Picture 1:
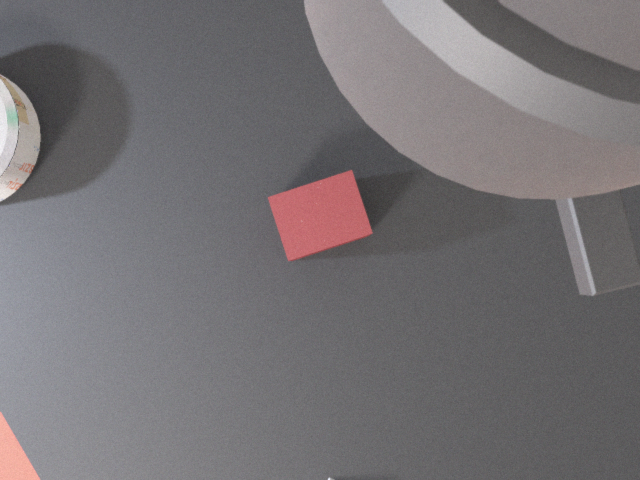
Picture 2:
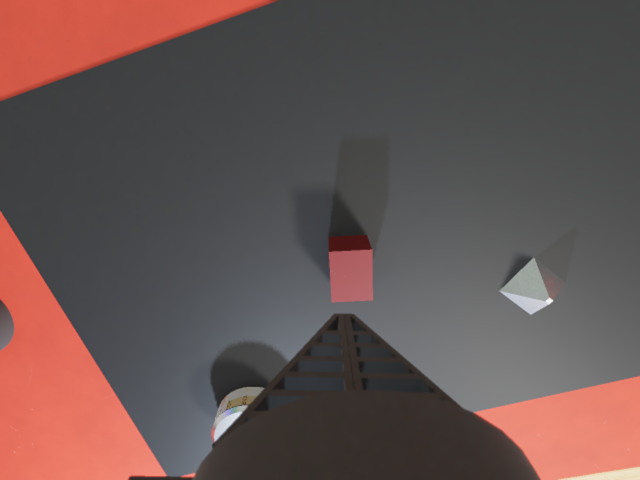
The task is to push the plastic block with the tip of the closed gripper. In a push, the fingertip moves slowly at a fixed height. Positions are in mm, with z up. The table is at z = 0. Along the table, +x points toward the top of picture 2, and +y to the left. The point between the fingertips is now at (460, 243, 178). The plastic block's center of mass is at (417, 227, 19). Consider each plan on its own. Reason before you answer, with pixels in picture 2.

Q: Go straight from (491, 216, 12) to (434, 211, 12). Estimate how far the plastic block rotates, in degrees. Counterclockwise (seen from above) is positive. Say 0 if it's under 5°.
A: Center of mass: (349, 267)
Path: (364, 185) to (367, 247)
Looking along the push, its line passes 17 mm left of the center of mass.
Pushing on the left turns it clockwise.
Answer: -8

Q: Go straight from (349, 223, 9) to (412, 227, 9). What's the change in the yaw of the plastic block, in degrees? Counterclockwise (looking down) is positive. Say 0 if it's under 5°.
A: Center of mass: (349, 267)
Path: (351, 325) to (349, 268)
The line of the push goes through the center of mass.
That leaves almost no lever to turn it.
Answer: 0

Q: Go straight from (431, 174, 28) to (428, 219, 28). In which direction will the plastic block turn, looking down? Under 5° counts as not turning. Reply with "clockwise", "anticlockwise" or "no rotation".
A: Center of mass: (349, 267)
Path: (411, 257) to (359, 260)
Looking along the push, its line passes 11 mm right of the center of mass.
Pushing on the right turns it counterclockwise.
Answer: anticlockwise
